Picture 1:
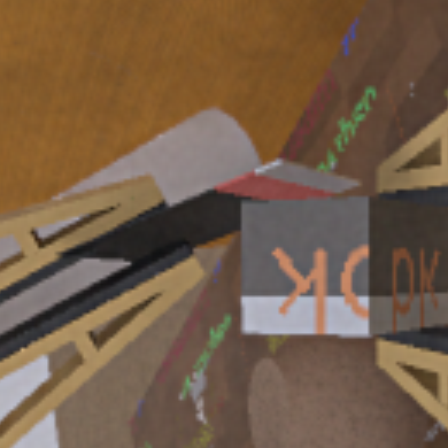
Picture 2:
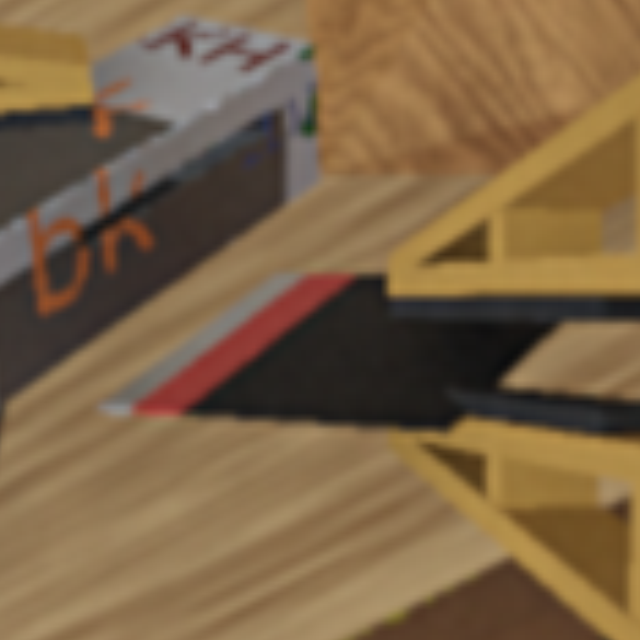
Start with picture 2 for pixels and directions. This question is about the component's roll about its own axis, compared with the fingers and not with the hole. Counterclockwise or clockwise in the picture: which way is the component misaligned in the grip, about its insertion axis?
counterclockwise
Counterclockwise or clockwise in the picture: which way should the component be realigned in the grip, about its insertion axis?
clockwise
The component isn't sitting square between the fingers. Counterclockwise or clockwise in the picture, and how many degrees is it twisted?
Counterclockwise, 28°
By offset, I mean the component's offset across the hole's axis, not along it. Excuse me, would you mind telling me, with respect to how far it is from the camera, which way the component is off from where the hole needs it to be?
Too far from the camera
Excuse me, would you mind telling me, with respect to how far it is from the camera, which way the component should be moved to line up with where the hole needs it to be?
Nearer the camera
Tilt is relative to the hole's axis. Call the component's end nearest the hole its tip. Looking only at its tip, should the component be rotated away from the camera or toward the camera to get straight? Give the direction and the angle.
Toward the camera, 13°
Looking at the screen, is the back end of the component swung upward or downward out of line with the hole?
upward
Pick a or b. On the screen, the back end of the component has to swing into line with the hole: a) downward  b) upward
a
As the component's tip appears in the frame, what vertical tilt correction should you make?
Tip tilted up
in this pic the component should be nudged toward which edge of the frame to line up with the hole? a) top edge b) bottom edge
a
